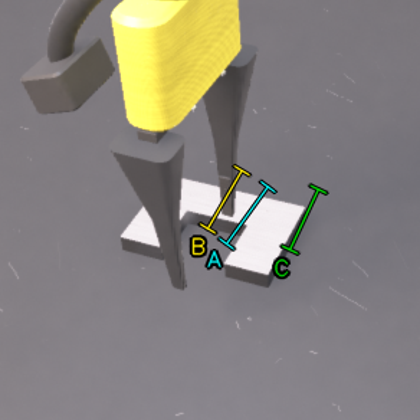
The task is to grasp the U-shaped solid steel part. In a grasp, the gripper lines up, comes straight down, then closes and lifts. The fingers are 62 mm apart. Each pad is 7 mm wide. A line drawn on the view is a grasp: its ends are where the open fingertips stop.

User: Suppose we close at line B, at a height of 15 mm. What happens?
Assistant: The fingers miss it, and close on air.
